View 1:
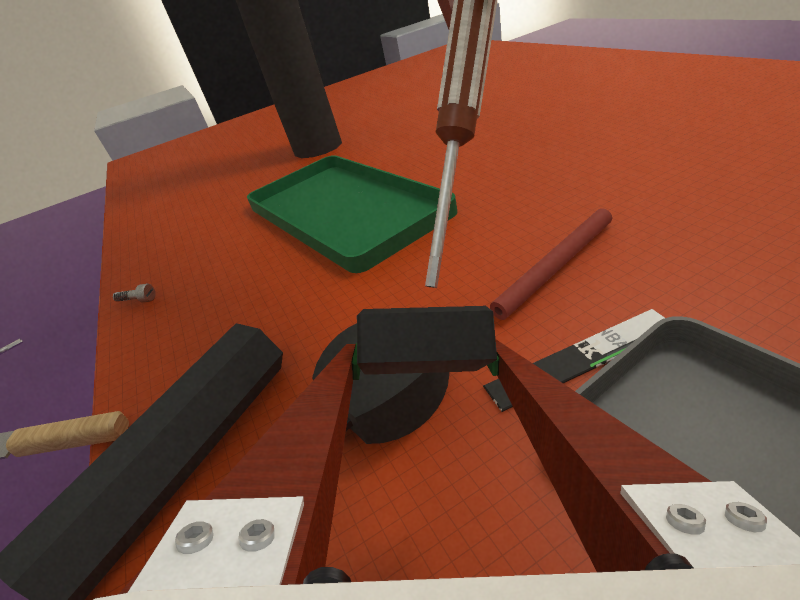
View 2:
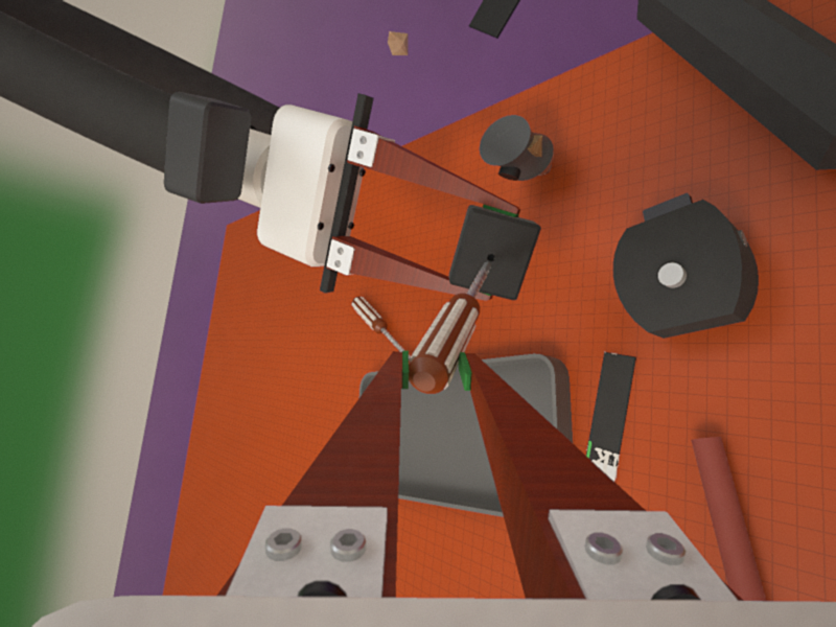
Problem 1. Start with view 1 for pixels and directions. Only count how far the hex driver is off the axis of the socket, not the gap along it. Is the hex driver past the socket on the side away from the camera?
No
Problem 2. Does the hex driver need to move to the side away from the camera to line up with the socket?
Yes
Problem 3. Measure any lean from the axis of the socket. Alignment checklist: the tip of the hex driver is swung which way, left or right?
left
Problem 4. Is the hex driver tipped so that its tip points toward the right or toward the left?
Its tip points toward the left.
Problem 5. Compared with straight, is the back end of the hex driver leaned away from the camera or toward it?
Toward the camera
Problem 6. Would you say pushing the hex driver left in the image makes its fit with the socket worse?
No
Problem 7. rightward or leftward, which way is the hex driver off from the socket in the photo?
rightward
